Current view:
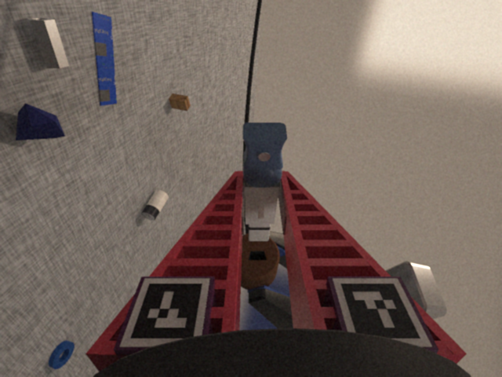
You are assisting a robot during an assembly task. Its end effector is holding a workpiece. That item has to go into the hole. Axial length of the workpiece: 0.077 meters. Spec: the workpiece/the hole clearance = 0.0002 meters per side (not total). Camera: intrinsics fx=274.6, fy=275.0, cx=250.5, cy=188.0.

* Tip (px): [258, 236]
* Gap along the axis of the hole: 26.2 mm
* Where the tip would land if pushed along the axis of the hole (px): [257, 255]
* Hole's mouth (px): [257, 255]

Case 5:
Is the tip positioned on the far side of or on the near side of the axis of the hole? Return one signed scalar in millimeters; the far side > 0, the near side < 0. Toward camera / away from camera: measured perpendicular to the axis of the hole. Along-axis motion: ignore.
-0.1

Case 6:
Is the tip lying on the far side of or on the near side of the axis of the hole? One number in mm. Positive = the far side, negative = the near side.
-0.1
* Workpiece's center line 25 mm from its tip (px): [260, 212]
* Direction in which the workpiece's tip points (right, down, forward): [-0.01, 0.62, 0.79]
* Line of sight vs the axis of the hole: 24°
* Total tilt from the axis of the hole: 0°
